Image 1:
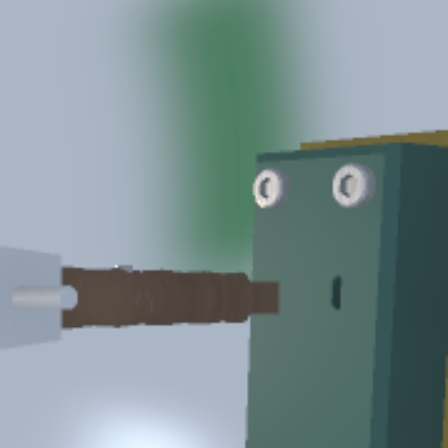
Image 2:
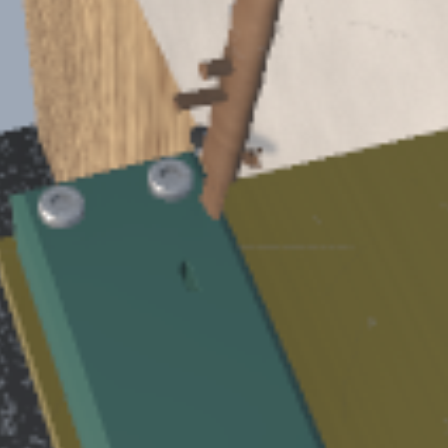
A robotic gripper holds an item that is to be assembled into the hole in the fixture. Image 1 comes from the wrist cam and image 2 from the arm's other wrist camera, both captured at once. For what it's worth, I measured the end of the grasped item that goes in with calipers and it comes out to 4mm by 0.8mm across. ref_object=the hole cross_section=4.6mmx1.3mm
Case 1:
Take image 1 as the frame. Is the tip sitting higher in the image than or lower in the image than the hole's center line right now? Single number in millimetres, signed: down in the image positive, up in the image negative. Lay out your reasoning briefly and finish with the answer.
Tip at (277, 297), hole at (336, 292)
Gap along the axis ≈ 13.4 mm
Pushed straight in, it lands at (346, 294)
Its miss has a component of 1.8 px down in the image
Scale that way ≈ 7.32 px/mm
Offset = 1.8 / 7.32 = 0.2 mm
So: 0.2
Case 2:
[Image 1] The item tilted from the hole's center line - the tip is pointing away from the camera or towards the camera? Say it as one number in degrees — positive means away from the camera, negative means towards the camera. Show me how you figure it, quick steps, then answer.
Tip at (277, 297)
30 mm back along its center line: (104, 297)
If it were straight, that would be at (79, 307)
The difference has a component of 22.5 px towards the camera
At about 5.33 px/mm, that's 22.5 / 5.33 = 4.2 mm
Its back end leans asin(4.2 / 30) = 8° that way, so its tip points away from the camera
So: 8
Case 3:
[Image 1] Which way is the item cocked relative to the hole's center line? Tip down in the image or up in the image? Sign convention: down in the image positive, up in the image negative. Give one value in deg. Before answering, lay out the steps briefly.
Tip at (277, 297)
30 mm back along its center line: (104, 297)
If it were straight, that would be at (79, 307)
The difference has a component of 8.8 px up in the image
At about 9.51 px/mm, that's 8.8 / 9.51 = 0.9 mm
Its back end leans asin(0.9 / 30) = 2° that way, so its tip points down in the image
So: 2
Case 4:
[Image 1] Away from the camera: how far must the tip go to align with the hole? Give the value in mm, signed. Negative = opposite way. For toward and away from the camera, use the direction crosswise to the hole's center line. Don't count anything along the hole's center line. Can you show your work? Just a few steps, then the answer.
Image 1: tip at (277, 297), hole at (336, 292)
Image 2: tip at (208, 208), hole at (188, 277)
Let g be the gap along the axis, d the offset away from image 1's camera, and s the offset downward in image 1
s ≈ 0.2 mm
In image 1 it looks 7.1 mm out along the axis: 0.64 g + 0.77 d = 7.1
In image 2 it looks 8.1 mm out along the axis: 0.56 g - 0.42 d - 0.72 s = 8.1
Solving: g = 13.3 mm, d = -1.9 mm
So: 1.9
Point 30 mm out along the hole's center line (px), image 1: (166, 301)
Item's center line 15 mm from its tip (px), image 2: (231, 114)
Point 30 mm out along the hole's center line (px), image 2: (200, 116)
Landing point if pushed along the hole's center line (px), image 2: (202, 273)
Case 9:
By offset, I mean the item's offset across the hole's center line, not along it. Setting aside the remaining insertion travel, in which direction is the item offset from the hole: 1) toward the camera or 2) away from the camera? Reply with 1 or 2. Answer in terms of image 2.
2
